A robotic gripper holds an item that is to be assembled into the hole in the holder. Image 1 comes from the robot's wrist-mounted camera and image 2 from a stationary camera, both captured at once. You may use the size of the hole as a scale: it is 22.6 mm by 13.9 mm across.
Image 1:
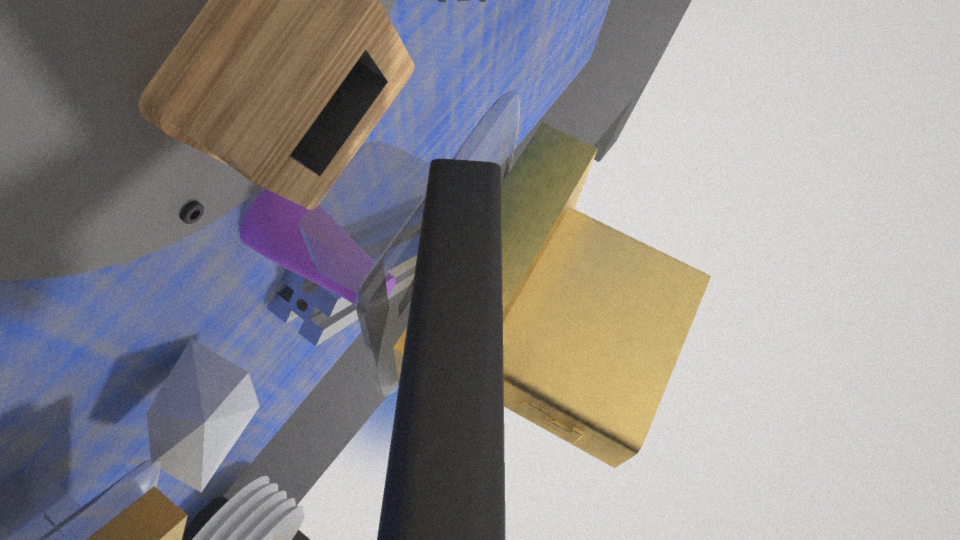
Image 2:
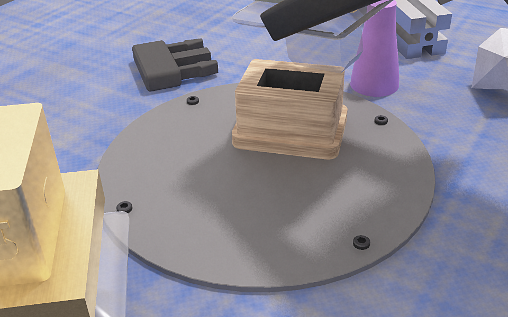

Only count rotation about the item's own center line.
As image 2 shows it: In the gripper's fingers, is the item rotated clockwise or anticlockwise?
Clockwise
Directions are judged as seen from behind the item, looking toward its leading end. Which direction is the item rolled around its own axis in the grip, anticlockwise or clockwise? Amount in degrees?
Clockwise, 9°
